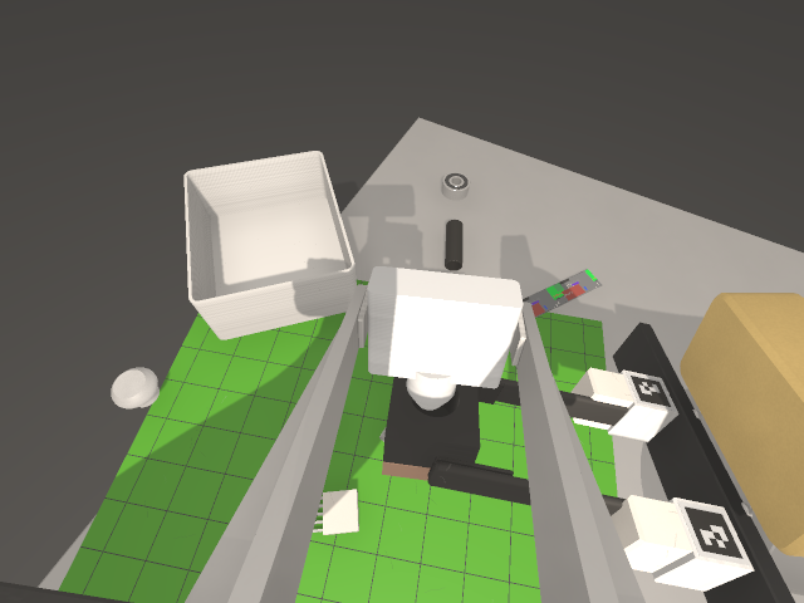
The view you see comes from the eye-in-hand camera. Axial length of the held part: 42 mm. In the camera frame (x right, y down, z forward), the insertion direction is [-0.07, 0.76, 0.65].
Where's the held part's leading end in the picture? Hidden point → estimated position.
[428, 399]
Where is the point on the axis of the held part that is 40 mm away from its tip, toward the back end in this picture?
[443, 293]
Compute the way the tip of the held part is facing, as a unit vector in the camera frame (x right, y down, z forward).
[-0.05, 0.77, 0.63]
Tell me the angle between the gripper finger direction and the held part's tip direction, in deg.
90 degrees
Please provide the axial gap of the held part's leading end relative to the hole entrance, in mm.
7.4 mm
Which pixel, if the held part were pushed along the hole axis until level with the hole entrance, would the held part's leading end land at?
[426, 413]
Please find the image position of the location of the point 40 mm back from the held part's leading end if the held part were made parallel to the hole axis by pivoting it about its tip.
[447, 296]
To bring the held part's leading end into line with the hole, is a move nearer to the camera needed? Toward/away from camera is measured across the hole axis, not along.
no
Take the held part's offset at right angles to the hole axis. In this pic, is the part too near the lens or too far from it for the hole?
Too near
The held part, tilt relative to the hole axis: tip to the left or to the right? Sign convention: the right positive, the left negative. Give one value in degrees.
1
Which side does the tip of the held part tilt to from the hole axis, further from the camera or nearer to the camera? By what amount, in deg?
nearer, 1 degree
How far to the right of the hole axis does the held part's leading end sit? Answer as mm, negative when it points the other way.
-1.6
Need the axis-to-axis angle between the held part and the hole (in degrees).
2 degrees
